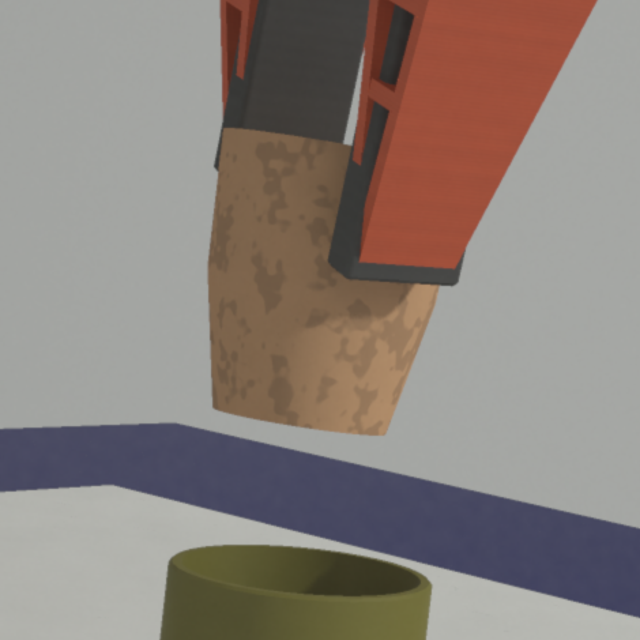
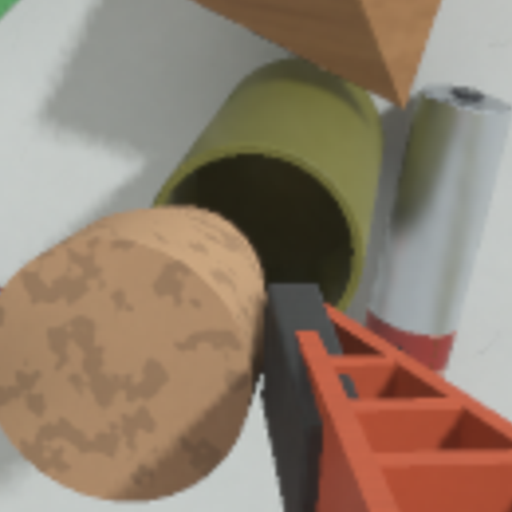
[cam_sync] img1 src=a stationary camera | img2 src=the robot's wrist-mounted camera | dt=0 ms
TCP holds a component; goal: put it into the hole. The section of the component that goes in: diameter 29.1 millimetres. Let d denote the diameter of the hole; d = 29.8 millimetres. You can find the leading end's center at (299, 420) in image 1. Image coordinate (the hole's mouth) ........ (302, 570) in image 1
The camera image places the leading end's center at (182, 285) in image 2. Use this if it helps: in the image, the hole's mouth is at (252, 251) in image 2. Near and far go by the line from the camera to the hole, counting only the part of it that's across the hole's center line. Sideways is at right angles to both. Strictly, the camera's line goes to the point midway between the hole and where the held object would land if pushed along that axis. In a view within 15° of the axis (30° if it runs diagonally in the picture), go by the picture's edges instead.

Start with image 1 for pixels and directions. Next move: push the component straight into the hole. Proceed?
No. Tilt the component's back end 3 deg left and 3 deg to the near side, pivoting on its leading end. Shift the component 2 mm right and 7 mm to the near side. Then slide it straight in.
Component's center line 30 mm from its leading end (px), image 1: (338, 188)
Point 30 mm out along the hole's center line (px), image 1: (328, 333)
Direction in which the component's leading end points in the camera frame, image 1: [-0.16, 0.99, -0.01]
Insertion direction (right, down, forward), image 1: [-0.12, 0.99, 0.06]
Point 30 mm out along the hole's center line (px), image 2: (218, 330)
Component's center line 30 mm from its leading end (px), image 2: (124, 360)
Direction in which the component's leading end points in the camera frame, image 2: [0.27, -0.30, 0.92]
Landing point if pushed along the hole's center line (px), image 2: (205, 243)
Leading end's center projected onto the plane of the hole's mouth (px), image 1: (284, 558)
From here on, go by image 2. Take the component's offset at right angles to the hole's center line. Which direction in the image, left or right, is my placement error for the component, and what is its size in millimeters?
Left, 7 mm
